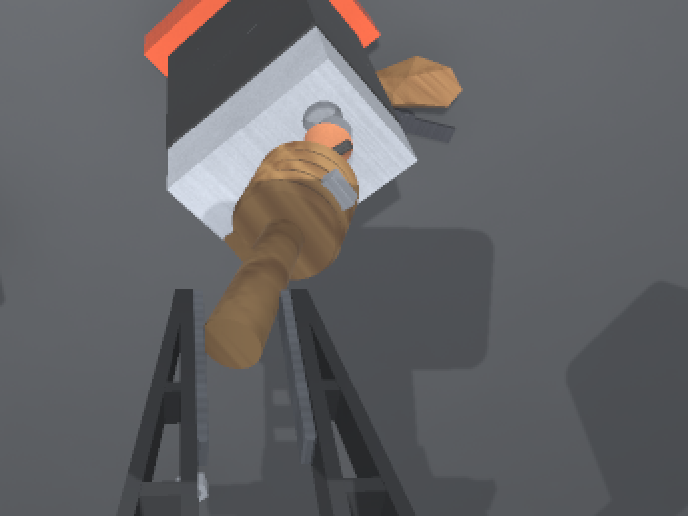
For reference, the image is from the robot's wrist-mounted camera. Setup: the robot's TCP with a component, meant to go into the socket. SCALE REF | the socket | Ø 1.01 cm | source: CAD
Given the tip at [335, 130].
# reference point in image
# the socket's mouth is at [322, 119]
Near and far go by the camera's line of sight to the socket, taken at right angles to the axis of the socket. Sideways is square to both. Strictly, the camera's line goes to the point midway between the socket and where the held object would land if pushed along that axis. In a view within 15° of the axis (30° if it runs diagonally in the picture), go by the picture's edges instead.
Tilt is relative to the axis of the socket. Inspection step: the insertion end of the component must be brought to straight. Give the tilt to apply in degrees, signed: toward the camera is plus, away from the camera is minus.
8°
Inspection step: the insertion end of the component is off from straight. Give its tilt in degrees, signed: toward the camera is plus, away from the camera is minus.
-8°
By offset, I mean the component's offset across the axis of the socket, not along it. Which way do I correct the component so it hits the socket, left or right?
left
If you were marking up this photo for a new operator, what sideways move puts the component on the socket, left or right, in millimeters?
Left, 2.1 mm
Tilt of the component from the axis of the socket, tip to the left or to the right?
Right
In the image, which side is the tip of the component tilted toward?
Right
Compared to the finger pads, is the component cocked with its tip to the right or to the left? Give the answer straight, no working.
Right
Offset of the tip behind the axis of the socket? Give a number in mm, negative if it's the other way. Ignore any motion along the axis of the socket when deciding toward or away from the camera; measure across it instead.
2.6
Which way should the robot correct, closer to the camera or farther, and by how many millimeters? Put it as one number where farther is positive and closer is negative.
-2.6 mm
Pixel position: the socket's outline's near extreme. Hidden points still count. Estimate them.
[316, 101]
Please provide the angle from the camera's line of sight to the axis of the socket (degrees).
28
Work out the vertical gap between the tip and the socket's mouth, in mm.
3.0
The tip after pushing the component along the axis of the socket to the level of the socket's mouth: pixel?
[333, 124]
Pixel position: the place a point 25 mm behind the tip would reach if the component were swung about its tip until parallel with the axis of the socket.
[353, 182]
